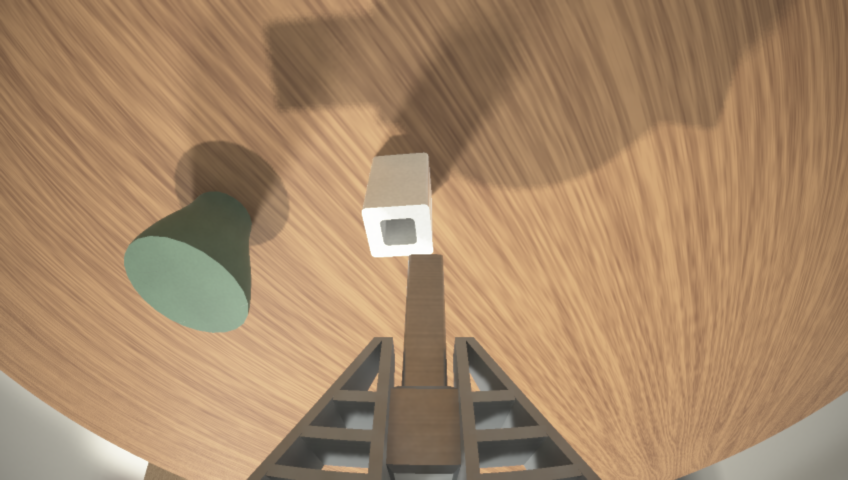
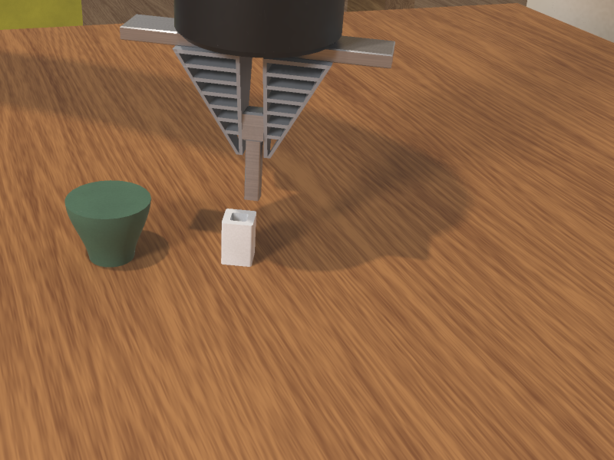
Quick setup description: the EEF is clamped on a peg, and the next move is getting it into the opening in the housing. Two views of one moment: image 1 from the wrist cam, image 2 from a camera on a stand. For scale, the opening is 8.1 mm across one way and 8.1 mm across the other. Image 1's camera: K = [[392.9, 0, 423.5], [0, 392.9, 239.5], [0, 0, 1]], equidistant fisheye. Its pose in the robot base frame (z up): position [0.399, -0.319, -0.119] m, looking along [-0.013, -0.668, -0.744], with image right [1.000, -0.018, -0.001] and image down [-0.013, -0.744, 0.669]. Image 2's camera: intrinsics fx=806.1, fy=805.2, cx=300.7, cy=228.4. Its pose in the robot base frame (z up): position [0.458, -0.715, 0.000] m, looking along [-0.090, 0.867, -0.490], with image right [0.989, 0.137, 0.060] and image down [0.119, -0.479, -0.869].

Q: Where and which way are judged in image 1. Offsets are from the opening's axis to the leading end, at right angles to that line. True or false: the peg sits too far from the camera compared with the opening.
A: False

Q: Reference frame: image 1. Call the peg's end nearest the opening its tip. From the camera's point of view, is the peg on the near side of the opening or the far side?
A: The near side.

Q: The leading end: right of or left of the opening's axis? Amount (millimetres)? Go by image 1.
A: 6.2 mm right

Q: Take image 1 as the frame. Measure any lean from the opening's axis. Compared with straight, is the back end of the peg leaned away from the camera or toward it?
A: Toward the camera

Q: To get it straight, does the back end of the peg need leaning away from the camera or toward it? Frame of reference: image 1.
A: Away from the camera

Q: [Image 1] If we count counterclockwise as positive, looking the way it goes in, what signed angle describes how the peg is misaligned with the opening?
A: -4.7°

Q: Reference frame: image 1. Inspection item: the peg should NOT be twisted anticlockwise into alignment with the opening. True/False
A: False

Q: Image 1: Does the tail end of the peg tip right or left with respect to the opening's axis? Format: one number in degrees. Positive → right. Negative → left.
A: -0.6
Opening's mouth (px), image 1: (398, 232)
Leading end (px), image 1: (425, 266)
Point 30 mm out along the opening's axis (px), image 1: (391, 342)
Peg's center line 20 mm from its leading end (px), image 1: (424, 346)
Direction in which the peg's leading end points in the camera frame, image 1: [0.01, -0.65, 0.76]
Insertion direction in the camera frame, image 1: [0.00, -0.67, 0.74]
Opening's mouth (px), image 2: (239, 217)
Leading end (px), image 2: (252, 197)
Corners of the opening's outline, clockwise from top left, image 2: (232, 212), (248, 213), (246, 221), (229, 220)
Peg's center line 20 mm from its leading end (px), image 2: (253, 158)
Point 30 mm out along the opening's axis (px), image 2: (240, 160)
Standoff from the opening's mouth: 11.4 mm
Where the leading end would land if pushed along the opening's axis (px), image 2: (252, 218)
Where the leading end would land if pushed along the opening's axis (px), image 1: (425, 230)
